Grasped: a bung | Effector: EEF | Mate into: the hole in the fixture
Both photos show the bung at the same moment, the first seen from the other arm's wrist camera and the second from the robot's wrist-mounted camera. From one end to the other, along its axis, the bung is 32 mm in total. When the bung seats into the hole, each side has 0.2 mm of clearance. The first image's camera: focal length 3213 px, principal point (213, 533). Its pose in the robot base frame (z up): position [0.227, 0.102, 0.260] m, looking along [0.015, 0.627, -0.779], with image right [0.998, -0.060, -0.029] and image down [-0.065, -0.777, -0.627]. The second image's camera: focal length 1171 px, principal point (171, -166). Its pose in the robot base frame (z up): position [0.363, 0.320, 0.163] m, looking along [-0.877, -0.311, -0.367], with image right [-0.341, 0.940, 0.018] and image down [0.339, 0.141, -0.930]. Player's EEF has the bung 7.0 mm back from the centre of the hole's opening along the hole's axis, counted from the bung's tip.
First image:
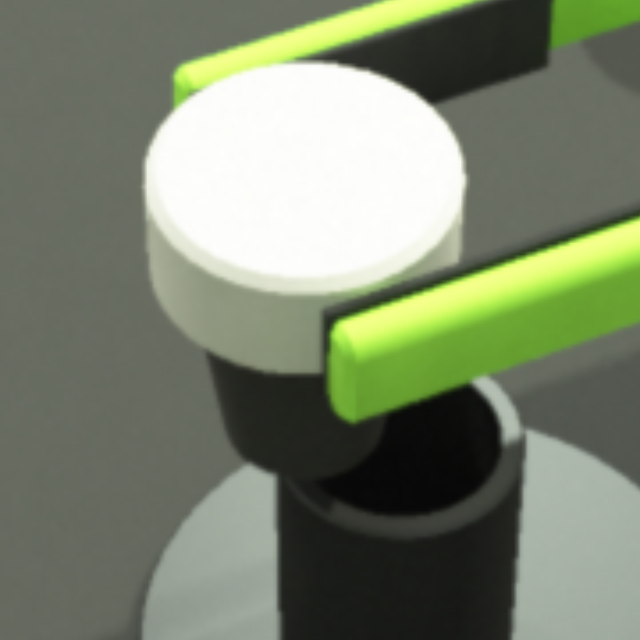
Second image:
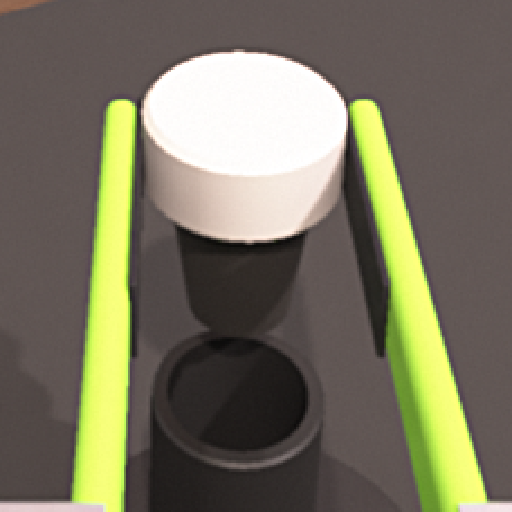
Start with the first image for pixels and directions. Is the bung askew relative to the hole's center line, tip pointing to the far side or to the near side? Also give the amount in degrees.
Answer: 1° to the far side
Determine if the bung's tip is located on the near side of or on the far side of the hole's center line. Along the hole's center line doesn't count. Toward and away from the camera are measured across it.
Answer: near side
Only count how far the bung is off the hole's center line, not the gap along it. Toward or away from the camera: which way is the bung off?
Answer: Toward the camera
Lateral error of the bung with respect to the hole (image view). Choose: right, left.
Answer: Left
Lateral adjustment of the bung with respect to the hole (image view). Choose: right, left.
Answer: Right
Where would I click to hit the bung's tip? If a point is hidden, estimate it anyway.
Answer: (303, 417)
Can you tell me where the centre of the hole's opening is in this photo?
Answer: (400, 437)
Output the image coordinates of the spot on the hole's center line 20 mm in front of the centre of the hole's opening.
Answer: (403, 286)
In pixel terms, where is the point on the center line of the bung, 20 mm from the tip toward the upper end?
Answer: (303, 263)
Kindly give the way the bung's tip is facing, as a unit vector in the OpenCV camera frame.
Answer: [0.02, 0.61, 0.79]
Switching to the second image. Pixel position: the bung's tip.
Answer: (238, 297)
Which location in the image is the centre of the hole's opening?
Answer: (237, 391)
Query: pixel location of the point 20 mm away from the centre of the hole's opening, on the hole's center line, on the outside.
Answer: (243, 271)
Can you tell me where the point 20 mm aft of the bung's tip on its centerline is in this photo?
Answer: (242, 178)
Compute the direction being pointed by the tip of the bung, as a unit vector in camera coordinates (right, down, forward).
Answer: [0.00, 0.93, 0.37]
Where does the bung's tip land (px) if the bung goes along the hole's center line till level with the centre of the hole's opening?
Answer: (236, 336)
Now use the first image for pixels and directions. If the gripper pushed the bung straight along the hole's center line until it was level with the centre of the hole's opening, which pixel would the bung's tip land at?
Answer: (304, 467)
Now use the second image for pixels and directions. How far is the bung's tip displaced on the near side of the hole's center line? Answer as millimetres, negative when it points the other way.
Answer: -9
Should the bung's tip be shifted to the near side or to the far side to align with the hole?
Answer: near side
